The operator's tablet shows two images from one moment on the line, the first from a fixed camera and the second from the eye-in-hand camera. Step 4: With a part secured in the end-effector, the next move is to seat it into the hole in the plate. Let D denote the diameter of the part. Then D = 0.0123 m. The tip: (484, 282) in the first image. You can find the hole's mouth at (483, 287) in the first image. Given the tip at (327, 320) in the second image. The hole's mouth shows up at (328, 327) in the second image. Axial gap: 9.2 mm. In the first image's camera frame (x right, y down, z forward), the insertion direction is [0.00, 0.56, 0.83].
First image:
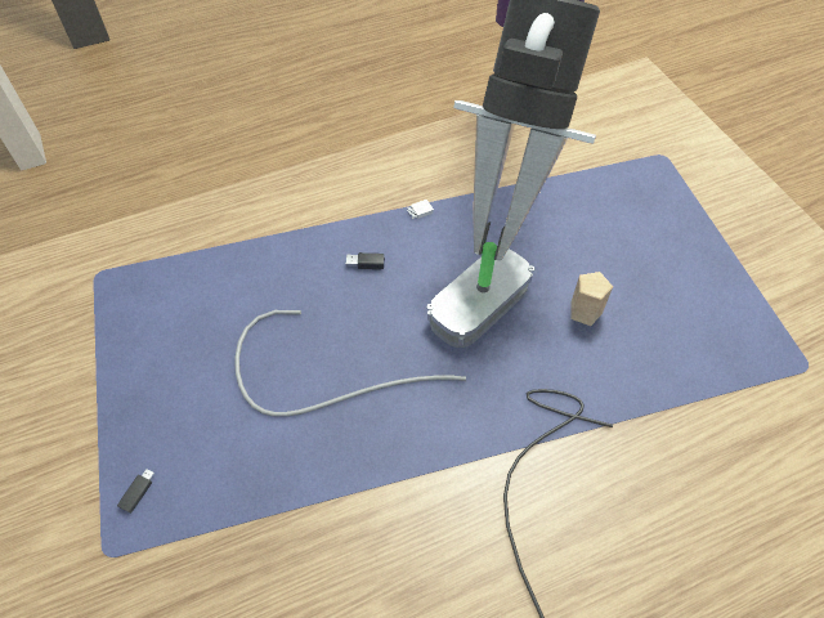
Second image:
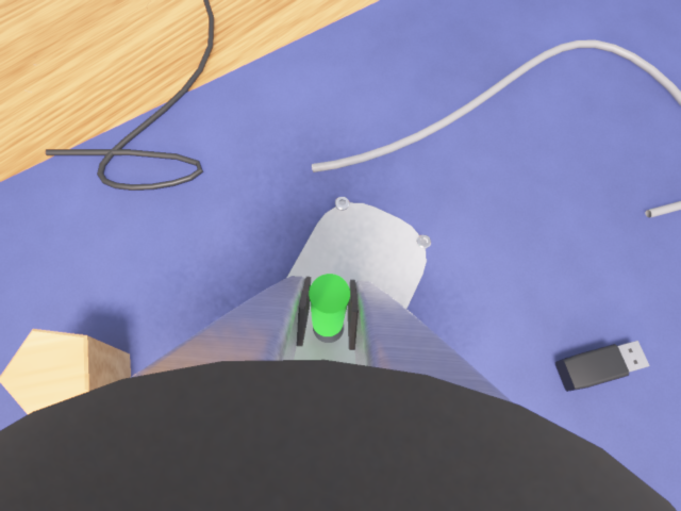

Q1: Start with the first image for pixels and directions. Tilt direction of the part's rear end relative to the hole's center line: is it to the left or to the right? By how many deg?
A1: 1 deg right

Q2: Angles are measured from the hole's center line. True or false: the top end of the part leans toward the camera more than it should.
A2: False

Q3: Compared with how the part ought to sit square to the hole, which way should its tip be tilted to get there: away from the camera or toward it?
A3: Away from the camera

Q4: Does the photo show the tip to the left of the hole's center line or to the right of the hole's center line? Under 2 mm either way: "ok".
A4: ok

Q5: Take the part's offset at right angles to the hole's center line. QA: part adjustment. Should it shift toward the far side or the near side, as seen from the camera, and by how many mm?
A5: Far side, 0.7 mm
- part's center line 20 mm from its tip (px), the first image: (486, 268)
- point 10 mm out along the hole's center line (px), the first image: (484, 281)
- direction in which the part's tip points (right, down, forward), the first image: [-0.02, 0.60, 0.80]
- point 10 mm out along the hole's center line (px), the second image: (329, 322)
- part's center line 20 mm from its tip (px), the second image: (328, 311)
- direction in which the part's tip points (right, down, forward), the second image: [-0.04, 0.29, 0.96]
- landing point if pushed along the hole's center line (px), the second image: (327, 325)
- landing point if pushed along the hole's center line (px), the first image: (483, 287)
